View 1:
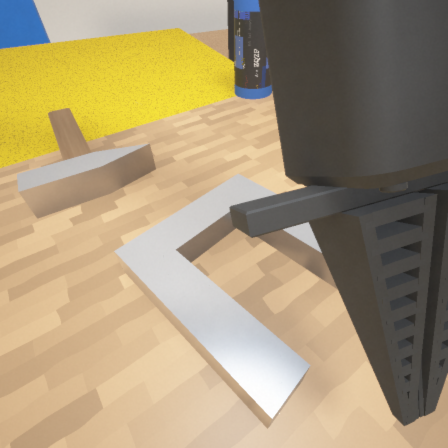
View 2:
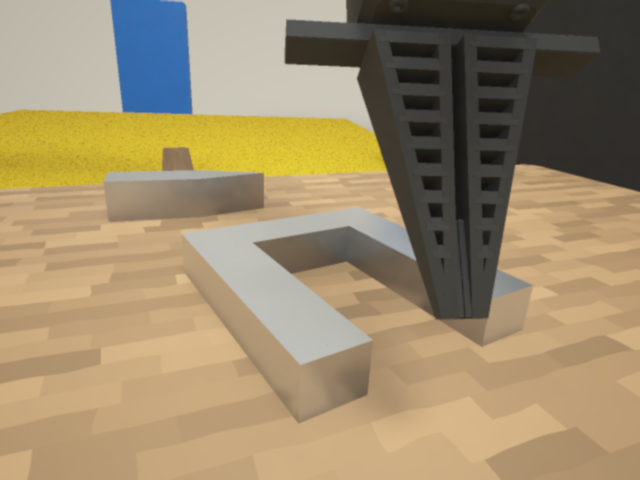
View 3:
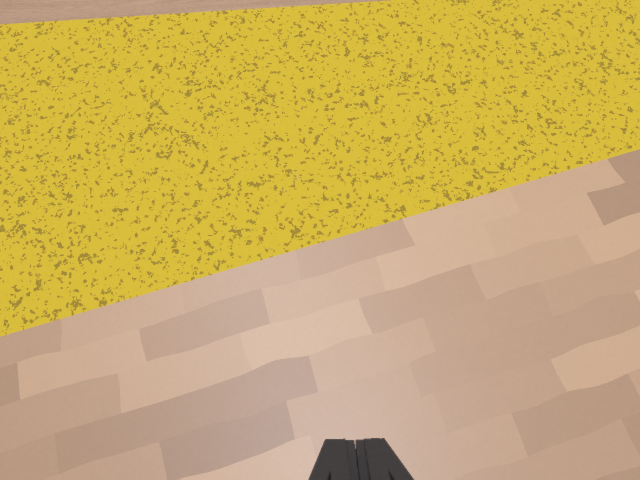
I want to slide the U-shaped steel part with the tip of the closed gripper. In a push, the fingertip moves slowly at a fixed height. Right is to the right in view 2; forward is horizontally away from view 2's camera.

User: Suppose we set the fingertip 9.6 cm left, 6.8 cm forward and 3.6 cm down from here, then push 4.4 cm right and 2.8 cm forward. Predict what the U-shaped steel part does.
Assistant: It slides along with almost no turn.
